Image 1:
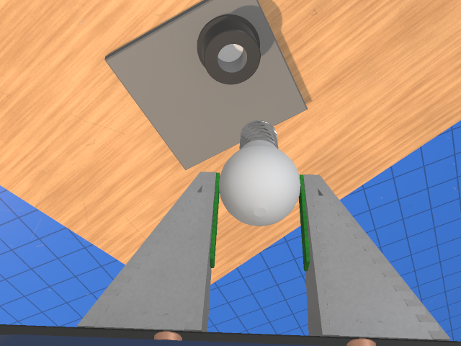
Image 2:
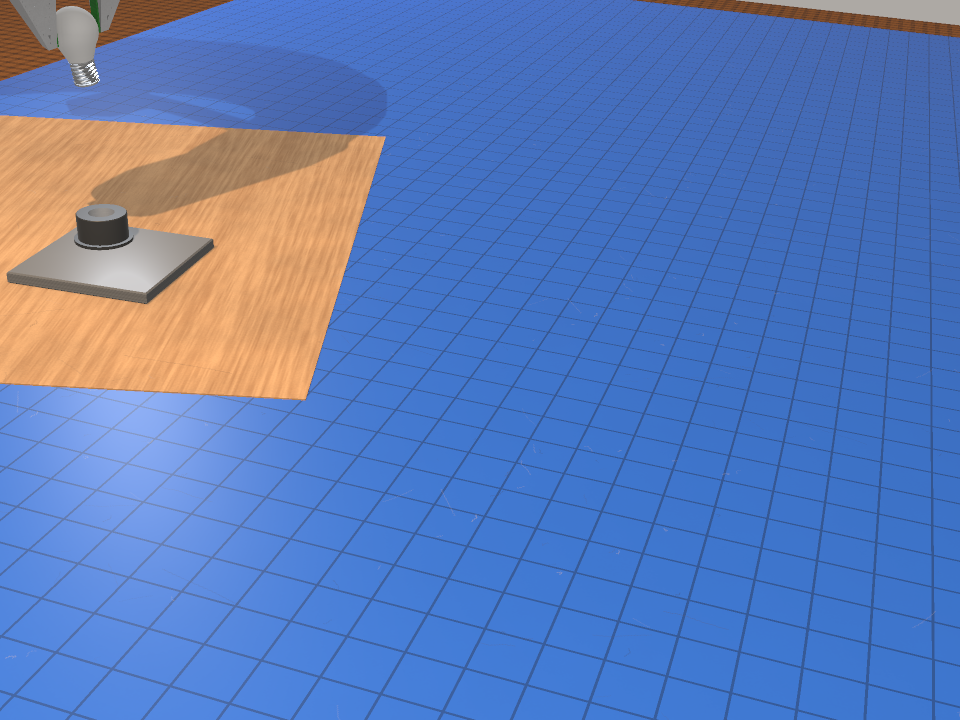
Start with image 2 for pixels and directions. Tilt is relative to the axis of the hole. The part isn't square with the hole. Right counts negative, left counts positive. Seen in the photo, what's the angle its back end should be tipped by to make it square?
-8°

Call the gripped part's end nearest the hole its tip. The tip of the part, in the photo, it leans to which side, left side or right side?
right

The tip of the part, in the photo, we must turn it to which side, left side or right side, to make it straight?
left

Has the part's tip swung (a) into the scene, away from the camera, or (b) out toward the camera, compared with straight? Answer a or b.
a
